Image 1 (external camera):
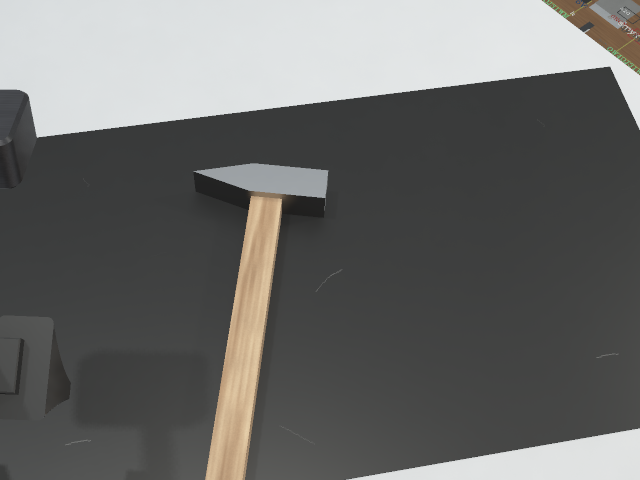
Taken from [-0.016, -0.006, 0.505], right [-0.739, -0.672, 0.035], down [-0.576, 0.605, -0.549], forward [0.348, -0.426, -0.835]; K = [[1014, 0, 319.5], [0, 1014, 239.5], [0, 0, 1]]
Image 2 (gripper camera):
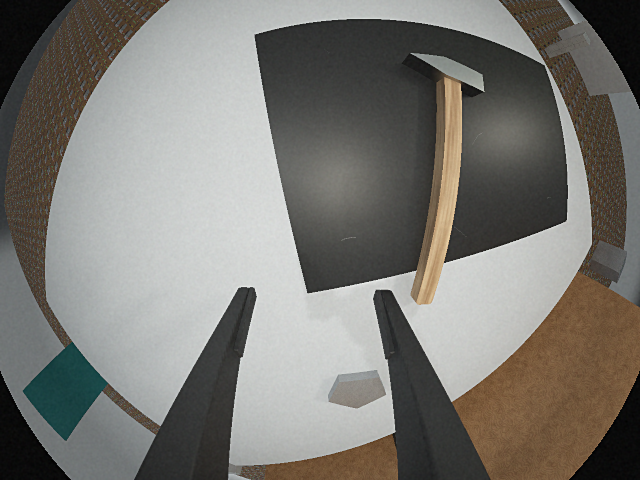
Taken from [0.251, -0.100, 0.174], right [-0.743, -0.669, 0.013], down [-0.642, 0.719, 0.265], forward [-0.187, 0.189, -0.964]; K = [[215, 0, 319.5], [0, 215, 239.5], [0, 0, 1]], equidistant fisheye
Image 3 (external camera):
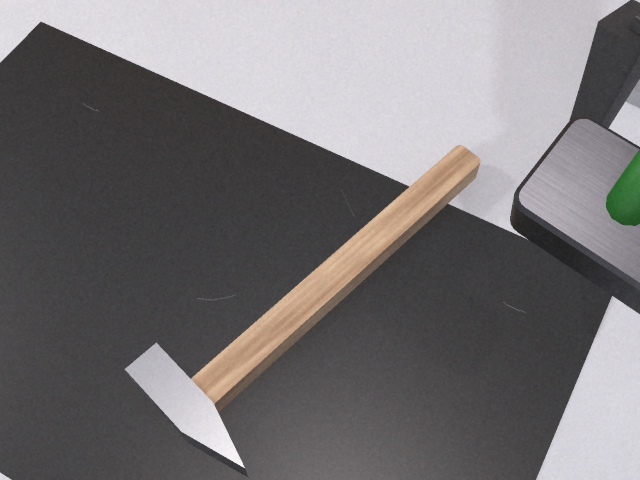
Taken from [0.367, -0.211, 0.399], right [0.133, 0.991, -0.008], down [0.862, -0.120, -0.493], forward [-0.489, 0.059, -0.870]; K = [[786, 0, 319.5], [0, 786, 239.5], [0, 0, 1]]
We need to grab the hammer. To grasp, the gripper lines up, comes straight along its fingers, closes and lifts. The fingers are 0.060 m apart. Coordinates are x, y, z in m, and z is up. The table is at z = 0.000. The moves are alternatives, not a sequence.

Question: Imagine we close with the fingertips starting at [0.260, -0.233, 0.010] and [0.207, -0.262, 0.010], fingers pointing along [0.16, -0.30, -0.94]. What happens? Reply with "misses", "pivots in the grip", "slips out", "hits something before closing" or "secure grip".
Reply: secure grip

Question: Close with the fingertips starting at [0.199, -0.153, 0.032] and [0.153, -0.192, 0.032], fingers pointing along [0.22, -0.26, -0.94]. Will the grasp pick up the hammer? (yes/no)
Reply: no

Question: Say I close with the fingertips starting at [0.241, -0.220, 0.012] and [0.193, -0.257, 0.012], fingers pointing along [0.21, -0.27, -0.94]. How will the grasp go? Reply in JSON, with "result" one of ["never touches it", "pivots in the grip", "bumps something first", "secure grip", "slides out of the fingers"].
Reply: {"result": "secure grip"}
